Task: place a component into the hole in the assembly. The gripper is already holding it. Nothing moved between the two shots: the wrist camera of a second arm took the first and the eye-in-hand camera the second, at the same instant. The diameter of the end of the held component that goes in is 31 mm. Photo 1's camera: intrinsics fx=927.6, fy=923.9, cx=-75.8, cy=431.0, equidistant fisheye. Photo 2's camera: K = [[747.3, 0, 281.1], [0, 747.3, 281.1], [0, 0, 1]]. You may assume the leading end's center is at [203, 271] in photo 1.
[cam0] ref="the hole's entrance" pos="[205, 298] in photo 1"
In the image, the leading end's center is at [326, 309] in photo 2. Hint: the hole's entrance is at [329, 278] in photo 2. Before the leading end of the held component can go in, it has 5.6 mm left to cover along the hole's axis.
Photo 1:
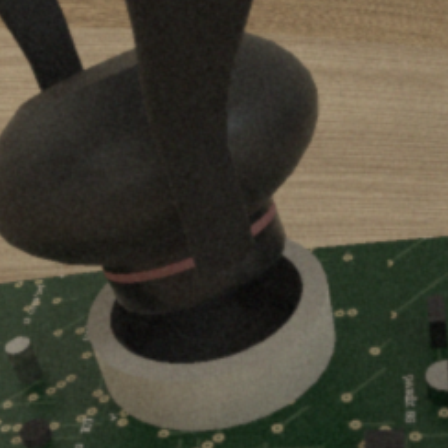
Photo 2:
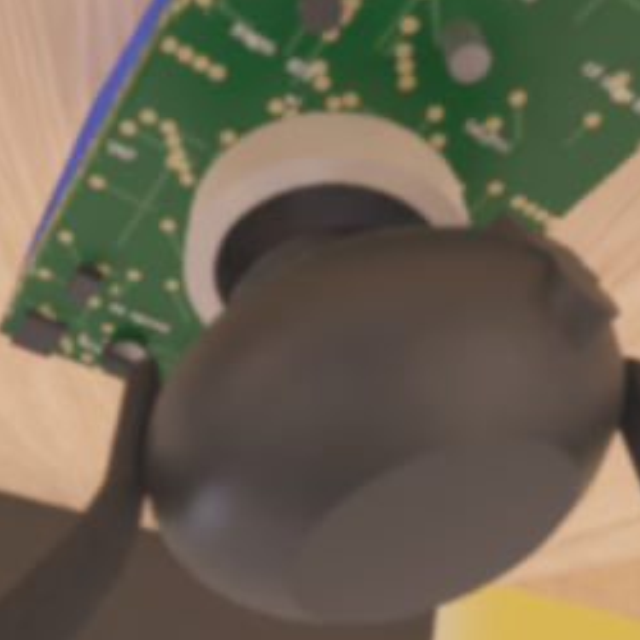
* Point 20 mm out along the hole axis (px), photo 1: [176, 200]
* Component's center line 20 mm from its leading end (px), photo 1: [157, 163]
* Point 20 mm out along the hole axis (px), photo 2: [334, 383]
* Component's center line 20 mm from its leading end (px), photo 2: [377, 414]
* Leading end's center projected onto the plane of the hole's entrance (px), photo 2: [325, 282]
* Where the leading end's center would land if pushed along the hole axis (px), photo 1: [210, 297]

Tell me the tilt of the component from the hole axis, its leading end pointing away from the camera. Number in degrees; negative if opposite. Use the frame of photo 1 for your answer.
-14.8

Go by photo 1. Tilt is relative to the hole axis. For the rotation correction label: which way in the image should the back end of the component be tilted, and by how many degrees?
Right, 6.9°

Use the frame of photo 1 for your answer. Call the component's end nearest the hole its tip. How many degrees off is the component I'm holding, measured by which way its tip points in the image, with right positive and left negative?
6.9°

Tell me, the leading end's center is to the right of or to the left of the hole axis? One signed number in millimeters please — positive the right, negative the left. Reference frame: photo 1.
1.0

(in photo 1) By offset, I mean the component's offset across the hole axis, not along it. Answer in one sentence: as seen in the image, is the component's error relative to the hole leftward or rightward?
Its error is rightward.

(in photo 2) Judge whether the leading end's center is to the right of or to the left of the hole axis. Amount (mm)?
0.6 mm left

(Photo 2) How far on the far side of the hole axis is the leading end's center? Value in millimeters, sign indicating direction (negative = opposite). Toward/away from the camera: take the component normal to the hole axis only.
0.8
